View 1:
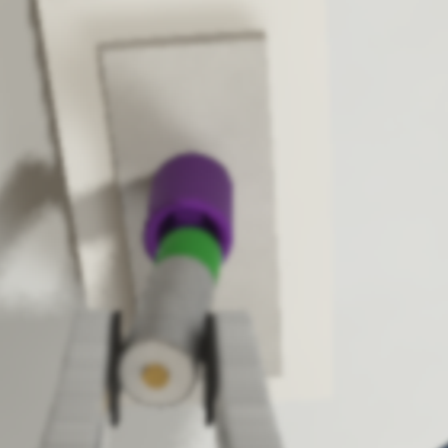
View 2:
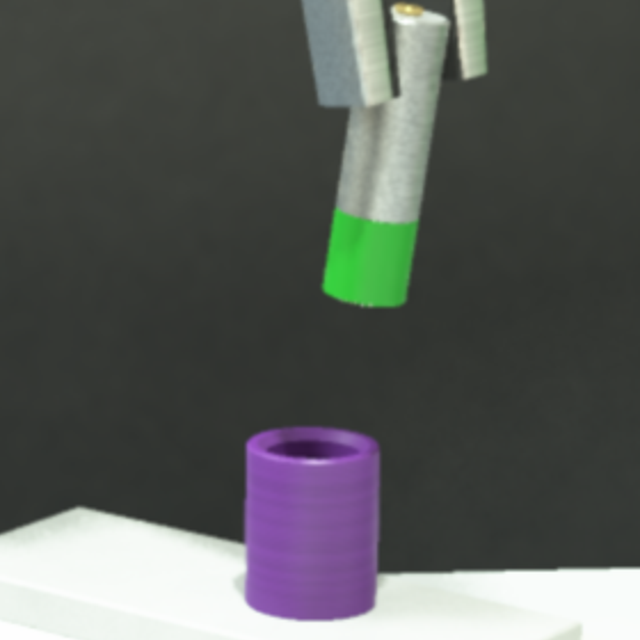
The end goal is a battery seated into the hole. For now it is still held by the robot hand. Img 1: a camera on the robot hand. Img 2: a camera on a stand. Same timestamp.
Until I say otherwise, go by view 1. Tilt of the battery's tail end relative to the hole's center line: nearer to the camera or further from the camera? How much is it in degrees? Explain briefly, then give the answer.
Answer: Tip at (190, 257)
50 mm back along its center line: (156, 374)
If it were straight, that would be at (176, 401)
The difference has a component of 23.5 px nearer to the camera
At about 4.36 px/mm, that's 23.5 / 4.36 = 5.4 mm
Its tail end leans asin(5.4 / 50) = 6° that way, so its tip points further from the camera
Answer: 6° nearer

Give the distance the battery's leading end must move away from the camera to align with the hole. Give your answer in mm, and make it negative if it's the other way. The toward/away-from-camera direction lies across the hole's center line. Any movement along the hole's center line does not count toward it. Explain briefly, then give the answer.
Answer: View 1: tip at (190, 257), hole at (187, 240)
View 2: tip at (363, 296), hole at (313, 444)
Let g be the gap along the axis, d the offset away from view 1's camera, and s the offset to the right in view 1
s ≈ 1.1 mm
In view 1 it looks 3.7 mm out along the axis: 0.5 g + 0.87 d = 3.7
In view 2 it looks 25.7 mm out along the axis: 0.97 g + 0.18 d - 0.19 s = 25.7
Solving: g = 29.0 mm, d = -12.4 mm
Answer: 12.4

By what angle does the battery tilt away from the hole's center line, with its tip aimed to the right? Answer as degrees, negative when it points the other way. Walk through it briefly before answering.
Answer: Tip at (190, 257)
50 mm back along its center line: (156, 374)
If it were straight, that would be at (176, 401)
The difference has a component of 22.3 px to the left
At about 5.66 px/mm, that's 22.3 / 5.66 = 3.9 mm
Its tail end leans asin(3.9 / 50) = 4° that way, so its tip points to the right
Answer: 4

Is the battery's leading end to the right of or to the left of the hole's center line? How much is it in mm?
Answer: 1.1 mm right
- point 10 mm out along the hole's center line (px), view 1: (185, 260)
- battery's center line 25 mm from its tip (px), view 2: (385, 156)
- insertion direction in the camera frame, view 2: [-0.01, 0.98, 0.17]
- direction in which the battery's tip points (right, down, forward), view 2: [-0.14, 0.97, 0.20]
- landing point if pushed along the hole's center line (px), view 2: (360, 459)
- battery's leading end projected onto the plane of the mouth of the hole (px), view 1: (195, 197)

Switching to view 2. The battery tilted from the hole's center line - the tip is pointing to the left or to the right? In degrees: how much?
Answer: 8° left

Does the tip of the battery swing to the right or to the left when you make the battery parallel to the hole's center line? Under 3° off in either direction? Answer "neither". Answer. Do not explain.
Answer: right
